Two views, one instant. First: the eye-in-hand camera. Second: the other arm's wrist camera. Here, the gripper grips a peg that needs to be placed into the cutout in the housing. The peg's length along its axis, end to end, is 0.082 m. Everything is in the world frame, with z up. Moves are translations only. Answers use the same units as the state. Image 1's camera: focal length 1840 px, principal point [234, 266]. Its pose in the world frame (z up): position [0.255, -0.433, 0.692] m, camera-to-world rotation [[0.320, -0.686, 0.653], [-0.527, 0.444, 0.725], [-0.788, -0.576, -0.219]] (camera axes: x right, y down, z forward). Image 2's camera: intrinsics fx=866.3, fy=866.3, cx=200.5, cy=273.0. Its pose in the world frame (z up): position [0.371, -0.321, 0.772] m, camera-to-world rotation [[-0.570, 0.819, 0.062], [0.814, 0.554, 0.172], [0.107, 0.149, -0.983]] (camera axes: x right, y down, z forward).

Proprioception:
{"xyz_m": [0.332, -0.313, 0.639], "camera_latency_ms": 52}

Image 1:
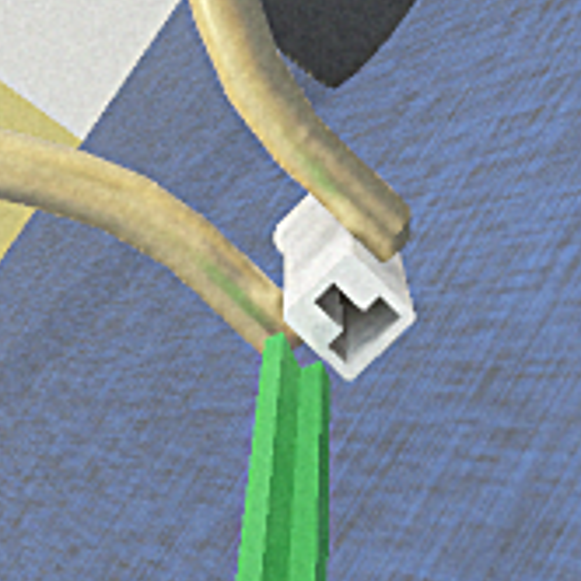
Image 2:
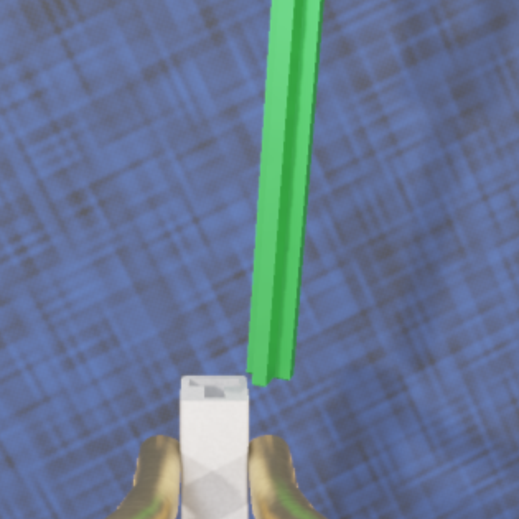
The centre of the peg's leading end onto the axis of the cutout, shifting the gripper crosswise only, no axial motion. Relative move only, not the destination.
[0.005, -0.007, -0.003]
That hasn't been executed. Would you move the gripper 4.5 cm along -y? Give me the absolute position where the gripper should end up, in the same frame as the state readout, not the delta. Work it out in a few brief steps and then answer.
Now at [0.332, -0.313, 0.639]
Move by [0.000, -0.045, 0.000]
x: 0.332 + 0.000 = 0.332
y: -0.313 - 0.045 = -0.358
z: 0.639 + 0.000 = 0.639
Final answer: [0.332, -0.358, 0.639]
